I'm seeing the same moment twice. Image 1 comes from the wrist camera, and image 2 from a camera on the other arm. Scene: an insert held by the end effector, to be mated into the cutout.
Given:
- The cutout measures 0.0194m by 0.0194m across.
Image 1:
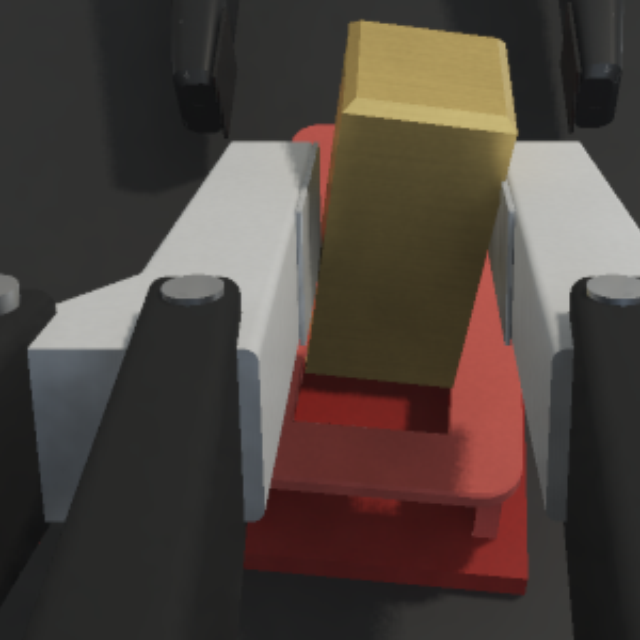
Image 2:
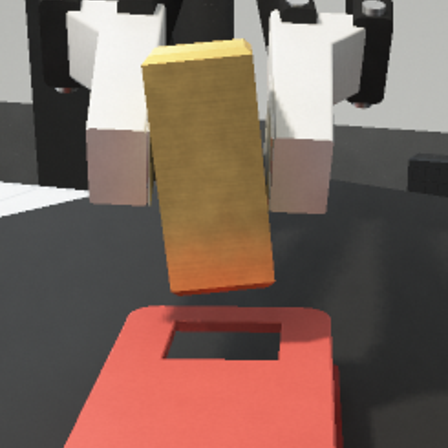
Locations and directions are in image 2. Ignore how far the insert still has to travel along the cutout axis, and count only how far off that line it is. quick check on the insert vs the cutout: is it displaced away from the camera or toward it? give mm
away from the camera, 3.6 mm

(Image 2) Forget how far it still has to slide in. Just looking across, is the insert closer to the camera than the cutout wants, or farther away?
farther away

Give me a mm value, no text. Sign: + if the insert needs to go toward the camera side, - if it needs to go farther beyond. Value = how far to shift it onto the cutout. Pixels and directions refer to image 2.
3.6

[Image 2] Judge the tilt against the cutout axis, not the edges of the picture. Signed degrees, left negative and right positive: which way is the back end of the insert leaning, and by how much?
-5°

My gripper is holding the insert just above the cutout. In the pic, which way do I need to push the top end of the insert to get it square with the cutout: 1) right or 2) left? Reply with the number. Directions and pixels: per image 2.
1
